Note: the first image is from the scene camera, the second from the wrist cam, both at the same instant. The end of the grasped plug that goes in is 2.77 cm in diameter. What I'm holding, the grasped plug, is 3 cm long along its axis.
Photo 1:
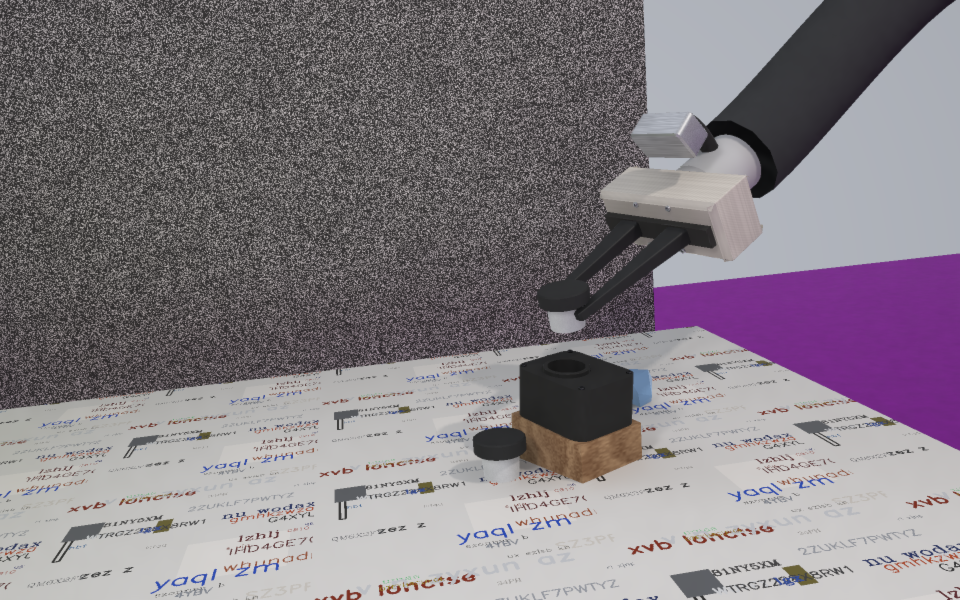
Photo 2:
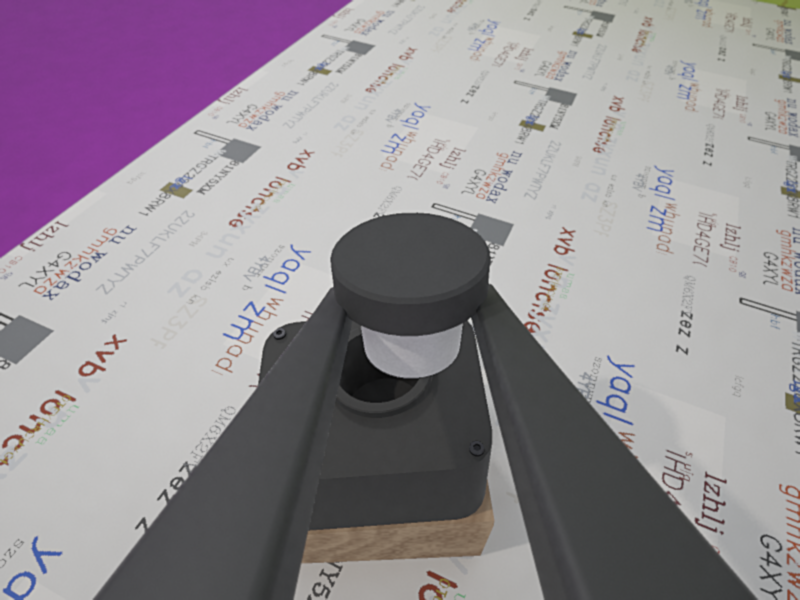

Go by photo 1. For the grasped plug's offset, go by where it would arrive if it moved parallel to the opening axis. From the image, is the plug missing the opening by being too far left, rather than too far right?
No
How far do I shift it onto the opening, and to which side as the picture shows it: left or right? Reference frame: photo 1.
1 mm to the left
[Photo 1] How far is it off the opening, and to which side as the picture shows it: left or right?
1 mm to the right
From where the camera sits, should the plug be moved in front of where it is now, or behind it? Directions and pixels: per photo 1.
in front
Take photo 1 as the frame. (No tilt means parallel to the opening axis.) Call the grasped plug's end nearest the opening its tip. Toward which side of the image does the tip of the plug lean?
Right
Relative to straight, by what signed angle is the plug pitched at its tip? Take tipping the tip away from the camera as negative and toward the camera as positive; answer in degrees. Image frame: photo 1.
-5°
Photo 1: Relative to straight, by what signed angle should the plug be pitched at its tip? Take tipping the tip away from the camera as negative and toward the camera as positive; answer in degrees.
+5°
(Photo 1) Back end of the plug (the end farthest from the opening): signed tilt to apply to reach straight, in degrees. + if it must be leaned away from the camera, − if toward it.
5°
